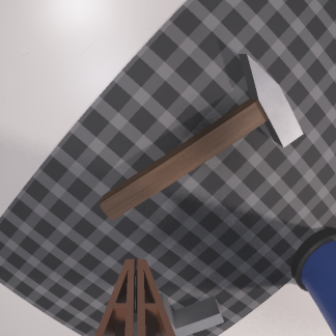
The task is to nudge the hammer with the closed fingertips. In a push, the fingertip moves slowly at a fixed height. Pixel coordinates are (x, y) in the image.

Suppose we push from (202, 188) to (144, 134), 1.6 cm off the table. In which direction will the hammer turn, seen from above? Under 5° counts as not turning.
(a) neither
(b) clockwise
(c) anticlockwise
b
